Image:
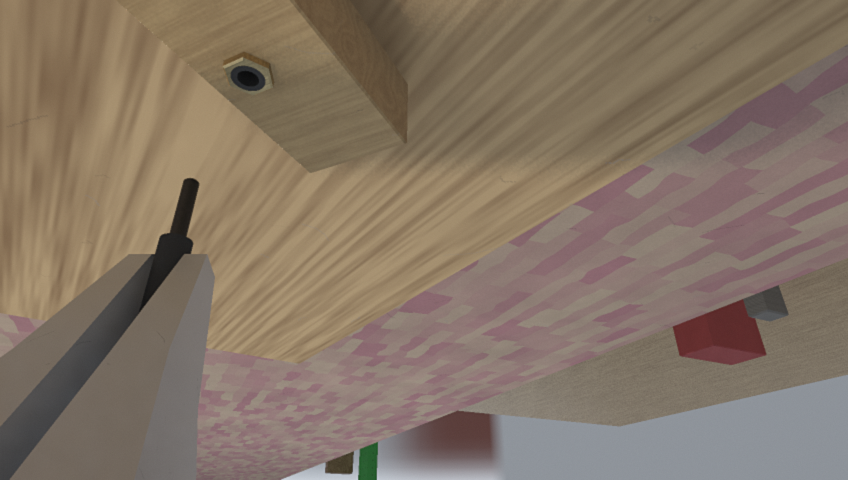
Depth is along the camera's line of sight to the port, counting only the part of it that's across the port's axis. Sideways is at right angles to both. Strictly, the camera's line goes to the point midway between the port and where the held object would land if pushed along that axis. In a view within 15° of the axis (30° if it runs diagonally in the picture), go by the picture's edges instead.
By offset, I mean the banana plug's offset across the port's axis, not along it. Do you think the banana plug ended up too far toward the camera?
No
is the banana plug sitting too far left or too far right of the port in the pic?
too far left
